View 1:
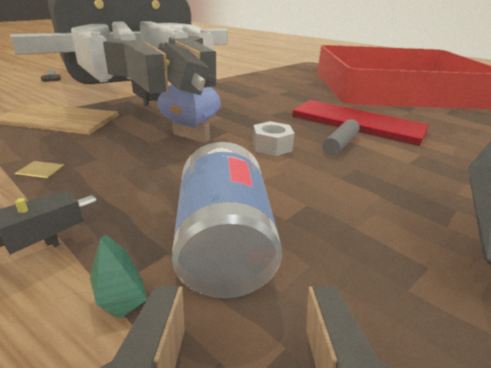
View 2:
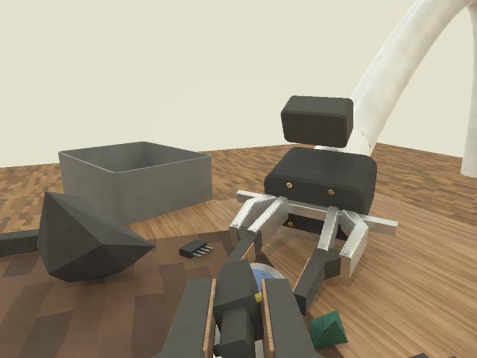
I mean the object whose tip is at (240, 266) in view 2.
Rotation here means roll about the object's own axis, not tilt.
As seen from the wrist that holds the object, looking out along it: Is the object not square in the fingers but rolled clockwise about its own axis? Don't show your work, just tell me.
No
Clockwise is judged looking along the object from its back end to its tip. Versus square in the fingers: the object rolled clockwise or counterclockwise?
Counterclockwise
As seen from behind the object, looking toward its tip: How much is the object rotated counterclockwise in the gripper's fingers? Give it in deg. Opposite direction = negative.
+19
